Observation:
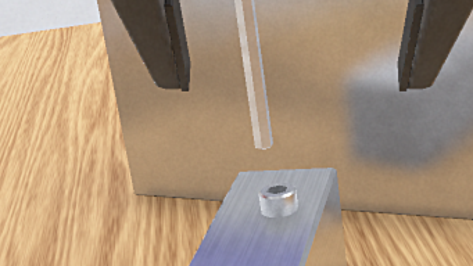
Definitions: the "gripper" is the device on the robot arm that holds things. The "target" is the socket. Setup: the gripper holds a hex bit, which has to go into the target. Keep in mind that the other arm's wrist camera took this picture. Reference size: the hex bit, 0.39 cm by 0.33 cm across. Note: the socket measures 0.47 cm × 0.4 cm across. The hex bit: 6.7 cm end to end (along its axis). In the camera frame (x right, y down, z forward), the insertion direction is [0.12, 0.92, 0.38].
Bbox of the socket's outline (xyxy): [266, 185, 287, 193]
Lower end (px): [264, 146]
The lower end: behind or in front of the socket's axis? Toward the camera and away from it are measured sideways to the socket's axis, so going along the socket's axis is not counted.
In front
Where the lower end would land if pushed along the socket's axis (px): [271, 196]
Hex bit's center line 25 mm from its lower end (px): [247, 27]
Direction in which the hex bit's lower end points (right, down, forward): [0.12, 0.92, 0.38]
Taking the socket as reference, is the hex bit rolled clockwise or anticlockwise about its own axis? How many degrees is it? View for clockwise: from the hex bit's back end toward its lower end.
Hard to tell from this view: somewhere between 14.0° clockwise and 21.0° anticlockwise. I'd look again from closer, or from another side.
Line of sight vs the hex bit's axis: 69.5°
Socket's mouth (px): [277, 189]
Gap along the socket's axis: 11.1 mm
